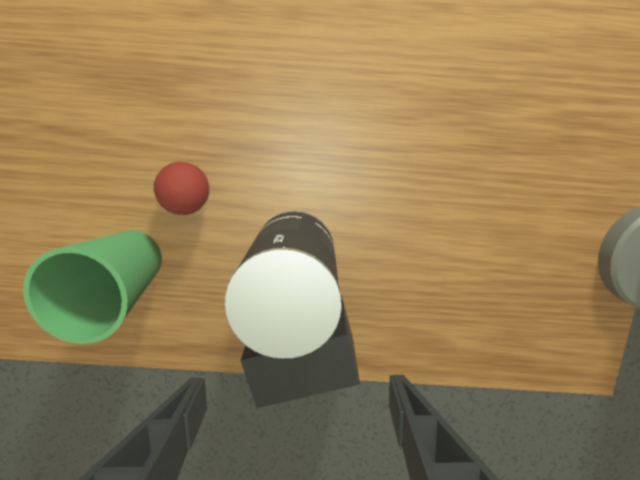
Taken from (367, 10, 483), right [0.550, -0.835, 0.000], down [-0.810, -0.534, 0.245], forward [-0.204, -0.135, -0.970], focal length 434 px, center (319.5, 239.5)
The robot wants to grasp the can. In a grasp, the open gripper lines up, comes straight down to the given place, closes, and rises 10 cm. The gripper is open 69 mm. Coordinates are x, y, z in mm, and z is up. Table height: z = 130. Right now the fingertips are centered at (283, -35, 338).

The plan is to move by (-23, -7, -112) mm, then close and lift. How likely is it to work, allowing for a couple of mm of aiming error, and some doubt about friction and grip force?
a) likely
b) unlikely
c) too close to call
c
